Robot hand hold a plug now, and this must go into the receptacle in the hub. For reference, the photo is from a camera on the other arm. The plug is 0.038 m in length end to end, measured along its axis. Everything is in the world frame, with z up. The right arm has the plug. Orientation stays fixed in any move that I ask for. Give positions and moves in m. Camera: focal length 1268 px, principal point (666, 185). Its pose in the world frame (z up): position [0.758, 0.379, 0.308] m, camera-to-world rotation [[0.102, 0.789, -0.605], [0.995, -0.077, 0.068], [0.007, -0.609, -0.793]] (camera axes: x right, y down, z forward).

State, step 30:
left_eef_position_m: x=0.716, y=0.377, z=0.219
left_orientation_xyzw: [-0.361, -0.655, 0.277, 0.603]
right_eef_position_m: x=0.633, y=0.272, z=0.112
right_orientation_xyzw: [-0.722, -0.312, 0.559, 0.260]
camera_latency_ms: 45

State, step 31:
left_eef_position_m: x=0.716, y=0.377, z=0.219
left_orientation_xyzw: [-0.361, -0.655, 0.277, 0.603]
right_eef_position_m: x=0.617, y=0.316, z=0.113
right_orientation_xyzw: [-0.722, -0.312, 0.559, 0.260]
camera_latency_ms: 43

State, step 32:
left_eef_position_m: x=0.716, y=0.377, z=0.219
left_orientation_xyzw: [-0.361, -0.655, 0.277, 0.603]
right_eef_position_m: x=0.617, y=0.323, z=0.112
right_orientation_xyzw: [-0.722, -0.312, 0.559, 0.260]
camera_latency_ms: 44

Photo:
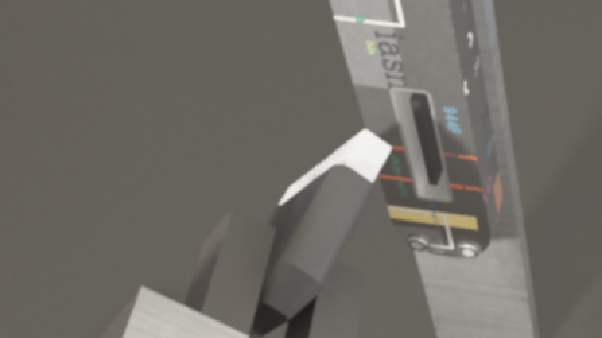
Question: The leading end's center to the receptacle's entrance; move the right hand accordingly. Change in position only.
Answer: x=-0.009, y=0.016, z=-0.006
